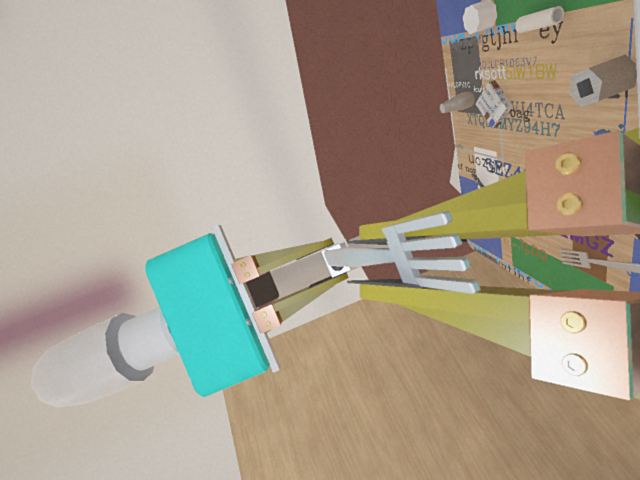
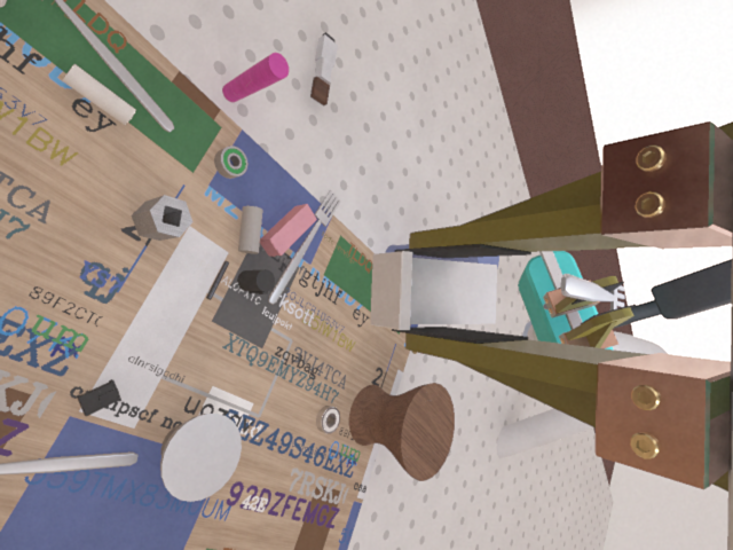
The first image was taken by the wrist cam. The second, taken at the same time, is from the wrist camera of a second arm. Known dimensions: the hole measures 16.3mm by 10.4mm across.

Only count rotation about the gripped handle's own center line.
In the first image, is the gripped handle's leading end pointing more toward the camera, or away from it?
Away
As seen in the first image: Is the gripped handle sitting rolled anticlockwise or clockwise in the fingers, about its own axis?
Anticlockwise
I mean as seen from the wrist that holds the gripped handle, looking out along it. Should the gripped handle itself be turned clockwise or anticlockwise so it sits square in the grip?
Clockwise
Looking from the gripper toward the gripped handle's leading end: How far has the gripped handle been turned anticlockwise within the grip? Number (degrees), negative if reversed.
23
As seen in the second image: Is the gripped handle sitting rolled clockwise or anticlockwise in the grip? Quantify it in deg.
Clockwise, 23°
